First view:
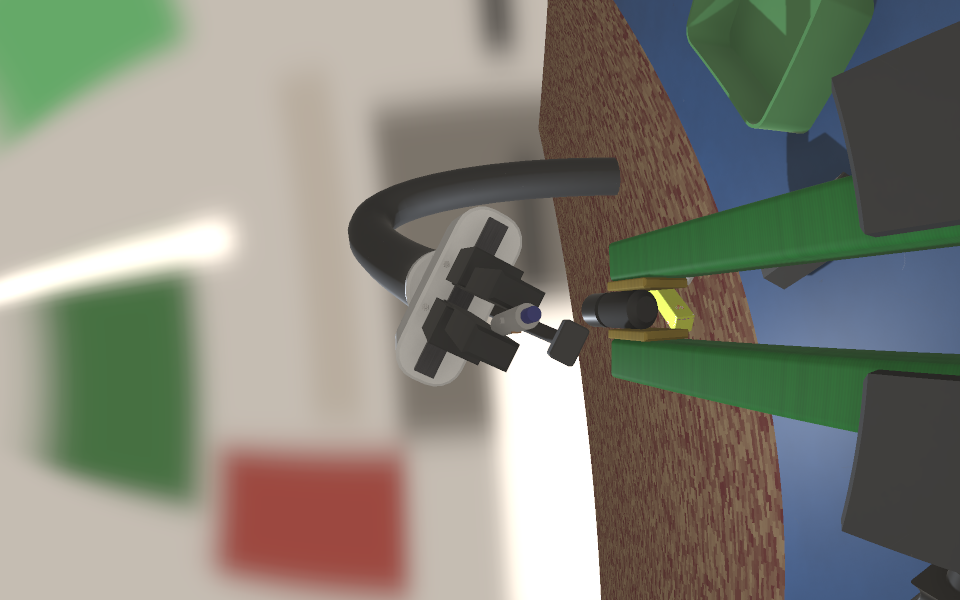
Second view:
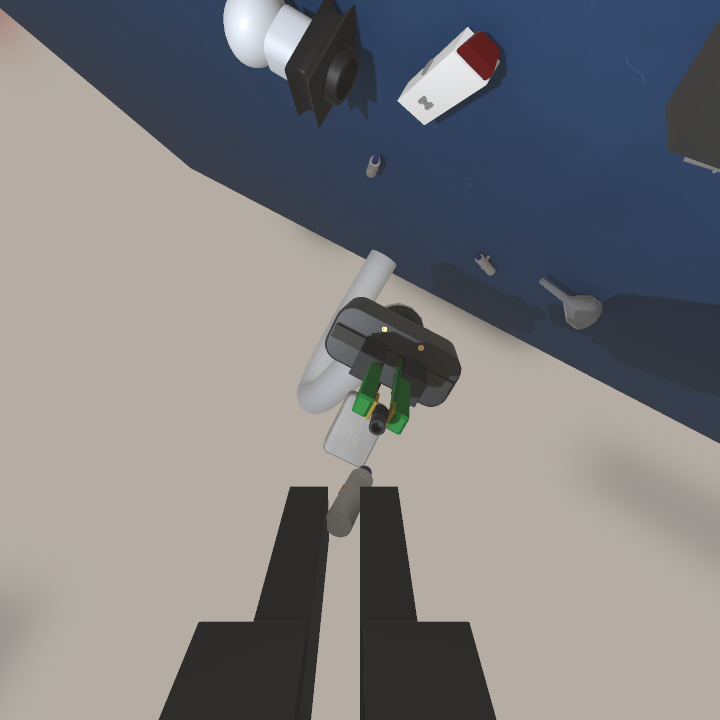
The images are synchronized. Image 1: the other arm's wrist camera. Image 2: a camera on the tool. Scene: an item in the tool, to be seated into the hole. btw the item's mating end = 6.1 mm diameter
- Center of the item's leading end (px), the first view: (534, 313)
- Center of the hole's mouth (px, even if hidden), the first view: (595, 310)
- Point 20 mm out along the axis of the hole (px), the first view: (564, 310)
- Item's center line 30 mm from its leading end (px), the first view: (507, 322)
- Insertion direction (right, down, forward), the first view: [0.24, -0.03, -0.97]
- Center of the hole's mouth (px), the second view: (377, 427)
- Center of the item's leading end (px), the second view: (365, 471)
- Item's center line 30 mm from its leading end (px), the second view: (344, 510)
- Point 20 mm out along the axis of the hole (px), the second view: (373, 445)
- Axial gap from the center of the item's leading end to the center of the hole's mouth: 44.3 mm
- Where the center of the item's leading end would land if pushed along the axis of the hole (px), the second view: (374, 428)
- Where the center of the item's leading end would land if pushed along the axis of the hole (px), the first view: (592, 313)

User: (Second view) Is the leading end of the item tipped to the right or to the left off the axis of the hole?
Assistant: Right

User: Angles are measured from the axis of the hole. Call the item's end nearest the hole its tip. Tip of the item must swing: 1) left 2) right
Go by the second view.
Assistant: 1

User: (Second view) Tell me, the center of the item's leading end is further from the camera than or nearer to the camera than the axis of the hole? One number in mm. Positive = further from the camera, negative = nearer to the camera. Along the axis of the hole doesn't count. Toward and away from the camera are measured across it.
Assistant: 0.5

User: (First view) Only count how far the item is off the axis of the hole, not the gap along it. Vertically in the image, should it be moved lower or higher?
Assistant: Higher

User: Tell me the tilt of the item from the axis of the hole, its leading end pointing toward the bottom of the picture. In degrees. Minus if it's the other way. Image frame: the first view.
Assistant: -8

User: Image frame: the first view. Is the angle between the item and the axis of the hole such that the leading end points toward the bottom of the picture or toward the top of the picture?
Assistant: Up
